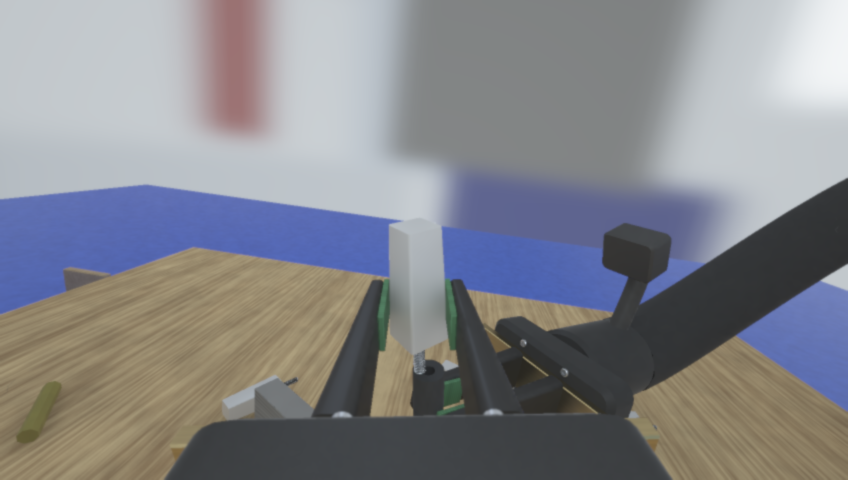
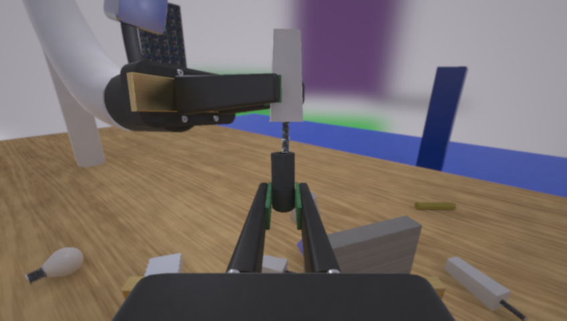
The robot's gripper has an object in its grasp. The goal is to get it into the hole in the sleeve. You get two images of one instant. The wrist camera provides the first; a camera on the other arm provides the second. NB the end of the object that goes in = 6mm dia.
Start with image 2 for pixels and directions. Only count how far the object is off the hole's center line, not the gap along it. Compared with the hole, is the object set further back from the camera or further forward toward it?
Further back

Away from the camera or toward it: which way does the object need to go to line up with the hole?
toward

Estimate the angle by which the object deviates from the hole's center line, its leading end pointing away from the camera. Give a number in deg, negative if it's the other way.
-1

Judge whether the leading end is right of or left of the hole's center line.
Right

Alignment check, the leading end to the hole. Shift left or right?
Left
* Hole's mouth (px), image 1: [428, 370]
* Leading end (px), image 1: [419, 370]
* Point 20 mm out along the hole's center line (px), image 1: [428, 337]
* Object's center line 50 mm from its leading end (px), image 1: [416, 281]
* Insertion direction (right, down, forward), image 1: [0.00, 0.93, 0.36]
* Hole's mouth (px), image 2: [282, 153]
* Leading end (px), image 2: [285, 152]
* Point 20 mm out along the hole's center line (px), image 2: [282, 123]
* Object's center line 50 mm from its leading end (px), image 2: [285, 77]
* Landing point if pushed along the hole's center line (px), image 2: [285, 152]
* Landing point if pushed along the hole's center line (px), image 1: [419, 370]
